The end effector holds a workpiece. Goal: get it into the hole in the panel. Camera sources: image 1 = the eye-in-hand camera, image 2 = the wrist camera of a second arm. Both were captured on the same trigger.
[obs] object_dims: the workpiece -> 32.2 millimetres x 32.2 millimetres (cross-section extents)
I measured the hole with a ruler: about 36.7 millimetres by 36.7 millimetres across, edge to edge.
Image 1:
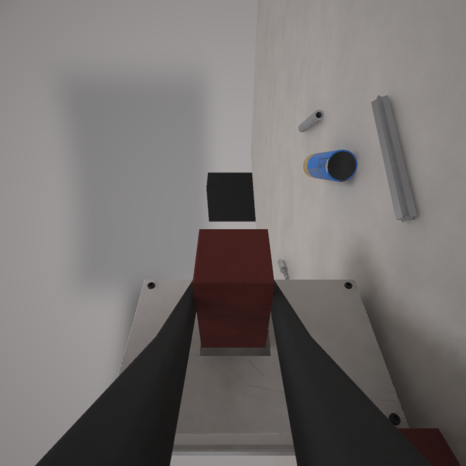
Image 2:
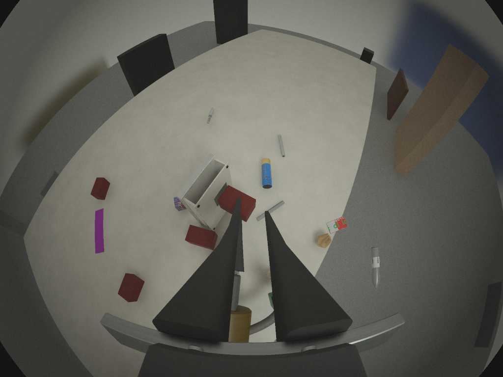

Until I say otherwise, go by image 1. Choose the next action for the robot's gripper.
It's lined up and straight, so guide it straight in.
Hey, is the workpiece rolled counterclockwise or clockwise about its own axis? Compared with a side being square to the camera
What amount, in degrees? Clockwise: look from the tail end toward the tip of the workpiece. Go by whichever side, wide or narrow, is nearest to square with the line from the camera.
0 degrees
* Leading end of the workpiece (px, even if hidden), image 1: (233, 320)
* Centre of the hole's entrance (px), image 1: (235, 324)
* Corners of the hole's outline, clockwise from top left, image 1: (204, 296), (265, 296), (271, 355), (199, 355)
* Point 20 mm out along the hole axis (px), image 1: (235, 302)
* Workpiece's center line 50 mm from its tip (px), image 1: (233, 256)
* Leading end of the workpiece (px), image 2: (224, 196)
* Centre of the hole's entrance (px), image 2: (221, 194)
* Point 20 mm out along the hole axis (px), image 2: (231, 200)
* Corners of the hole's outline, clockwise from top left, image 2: (226, 181), (228, 191), (217, 207), (213, 199)
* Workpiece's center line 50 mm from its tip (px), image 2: (249, 210)
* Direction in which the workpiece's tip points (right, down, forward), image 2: [-0.87, -0.44, 0.22]
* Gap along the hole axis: 5.4 mm
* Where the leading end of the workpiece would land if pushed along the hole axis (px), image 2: (221, 195)
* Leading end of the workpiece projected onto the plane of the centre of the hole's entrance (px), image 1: (233, 325)
